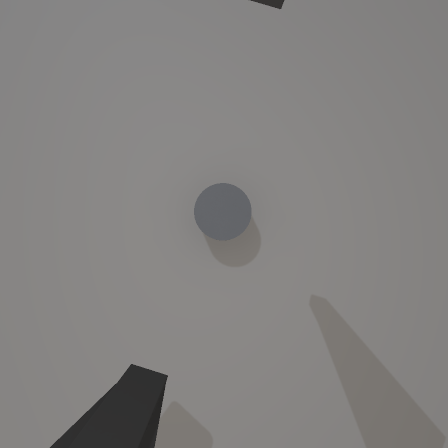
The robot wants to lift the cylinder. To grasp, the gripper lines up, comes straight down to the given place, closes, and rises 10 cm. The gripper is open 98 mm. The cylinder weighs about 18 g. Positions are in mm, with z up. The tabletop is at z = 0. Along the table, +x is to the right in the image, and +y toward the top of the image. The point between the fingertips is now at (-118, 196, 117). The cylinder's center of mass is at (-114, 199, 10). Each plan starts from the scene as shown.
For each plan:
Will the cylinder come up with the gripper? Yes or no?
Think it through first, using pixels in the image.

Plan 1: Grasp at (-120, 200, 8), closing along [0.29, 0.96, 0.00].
Open fingertips: (191, 283) and (235, 141)
Their height above the table: 8 mm
Way in: clear.
The fingers overlap it by 12 mm from their tips.
Width at the pads: 34 mm
Once gripped, the pads press on it about 5° from head-on.
Weight: about 18 g
Center of mass: (222, 213), 6 mm horizontally from the middle of where it's gripped
The pads can hold that.
Answer: Yes

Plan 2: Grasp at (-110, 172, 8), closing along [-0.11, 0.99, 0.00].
Open fingertips: (220, 180) and (236, 331)
Their height above the table: 8 mm
Way in: clear.
The fingers overlap it by 12 mm from their tips.
Width at the pads: 35 mm
Once gripped, the pads press on it head-on.
Weight: about 18 g
Center of mass: (222, 213), 1 mm horizontally from the middle of where it's gripped
The pads can hold that.
Answer: Yes
